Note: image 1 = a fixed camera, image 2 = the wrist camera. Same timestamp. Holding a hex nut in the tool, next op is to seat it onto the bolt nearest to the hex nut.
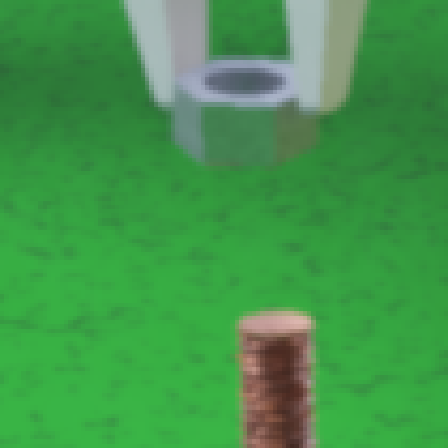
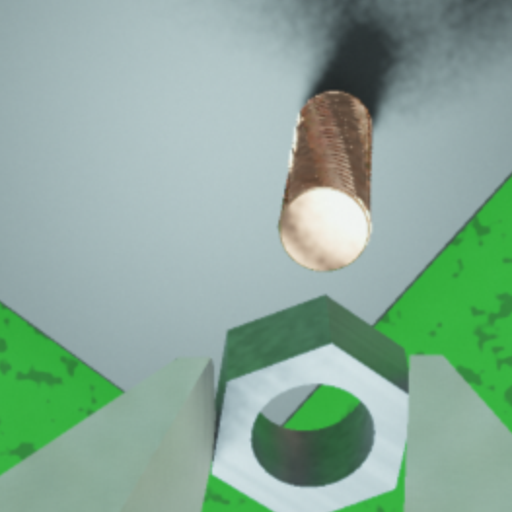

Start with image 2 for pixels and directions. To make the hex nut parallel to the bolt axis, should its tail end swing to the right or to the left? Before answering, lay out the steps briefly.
Leading end at (308, 381)
10 mm back along its center line: (314, 447)
If it were straight, that would be at (302, 434)
The difference has a component of 13.0 px to the right
At about 11.9 px/mm, that's 13.0 / 11.9 = 1.1 mm
Its tail end leans asin(1.1 / 10) = 6° that way, so its leading end points to the left
Answer: Left
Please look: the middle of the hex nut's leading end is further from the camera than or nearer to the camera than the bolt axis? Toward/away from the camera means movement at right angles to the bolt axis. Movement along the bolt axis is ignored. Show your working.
Image 2: leading end at (308, 381), bolt at (324, 230)
Image 1: leading end at (245, 144), bolt at (274, 321)
Let g be the gap along the axis, d the offset away from image 2's camera, and s the offset to the right in image 2
s ≈ 0.0 mm
In image 2 it looks 13.7 mm out along the axis: 0.35 g + 0.94 d = 13.7
In image 1 it looks 22.6 mm out along the axis: 0.97 g - 0.21 d - 0.13 s = 22.6
Solving: g = 24.5 mm, d = 5.5 mm
Answer: Further
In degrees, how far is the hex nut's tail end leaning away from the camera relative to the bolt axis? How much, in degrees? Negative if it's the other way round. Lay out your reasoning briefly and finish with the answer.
If it were straight, the hex nut would be seen about 26° from end-on
It's seen about 33° from end-on
Its tail end leans 33 - 26 = 7° further from the camera, so its leading end points nearer to the camera
Answer: 7
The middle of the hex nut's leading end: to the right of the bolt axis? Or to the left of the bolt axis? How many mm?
0.0 mm
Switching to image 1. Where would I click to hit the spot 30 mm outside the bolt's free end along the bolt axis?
(266, 93)
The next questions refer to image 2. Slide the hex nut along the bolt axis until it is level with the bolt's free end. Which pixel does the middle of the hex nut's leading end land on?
(318, 278)
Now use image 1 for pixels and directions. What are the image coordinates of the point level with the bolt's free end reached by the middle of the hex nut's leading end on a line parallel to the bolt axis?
(252, 331)
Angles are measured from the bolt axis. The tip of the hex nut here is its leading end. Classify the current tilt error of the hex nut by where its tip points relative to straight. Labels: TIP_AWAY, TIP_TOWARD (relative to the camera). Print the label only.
TIP_AWAY
